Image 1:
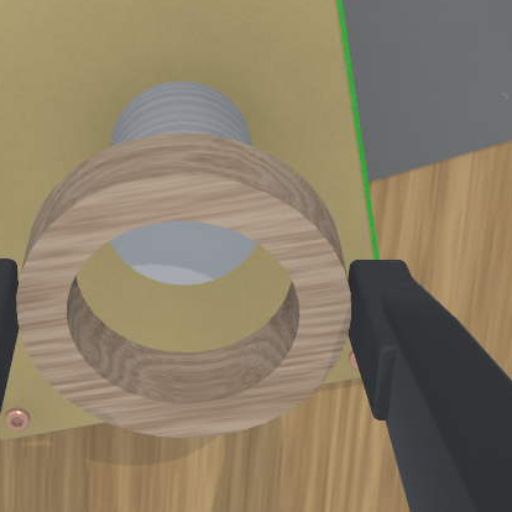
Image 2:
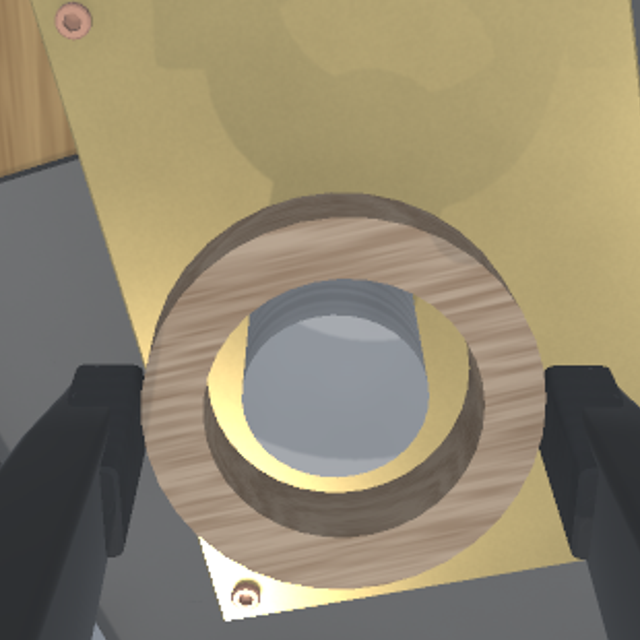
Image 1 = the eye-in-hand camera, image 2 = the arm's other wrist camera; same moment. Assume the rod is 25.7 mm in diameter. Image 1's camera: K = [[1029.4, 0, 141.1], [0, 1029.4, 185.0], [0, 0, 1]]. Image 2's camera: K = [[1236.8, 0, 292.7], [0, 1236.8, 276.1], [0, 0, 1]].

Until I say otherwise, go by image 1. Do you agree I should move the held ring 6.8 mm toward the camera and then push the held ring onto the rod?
No. Swing the held ring's back end 2.5° right and 6.7° toward the camera, pivoting on its leading end. Then make that move, and slide it straight on.
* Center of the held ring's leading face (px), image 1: (183, 269)
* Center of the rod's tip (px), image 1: (184, 215)
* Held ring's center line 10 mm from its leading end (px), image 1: (182, 308)
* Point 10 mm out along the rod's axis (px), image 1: (186, 244)
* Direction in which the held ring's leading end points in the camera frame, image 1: [0.05, -0.53, 0.85]
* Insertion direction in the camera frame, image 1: [0.01, -0.42, 0.91]
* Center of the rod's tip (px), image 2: (335, 398)
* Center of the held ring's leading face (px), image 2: (338, 374)
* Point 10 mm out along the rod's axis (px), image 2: (336, 438)
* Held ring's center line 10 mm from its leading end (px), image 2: (343, 405)
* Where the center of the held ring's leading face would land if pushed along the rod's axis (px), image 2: (337, 355)
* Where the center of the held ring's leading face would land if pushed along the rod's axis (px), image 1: (182, 252)
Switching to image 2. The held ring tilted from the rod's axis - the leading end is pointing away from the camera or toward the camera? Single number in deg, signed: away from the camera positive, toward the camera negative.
6.8
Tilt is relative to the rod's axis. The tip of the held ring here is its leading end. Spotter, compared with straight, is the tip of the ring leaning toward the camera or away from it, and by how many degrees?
Away from the camera, 6.8°
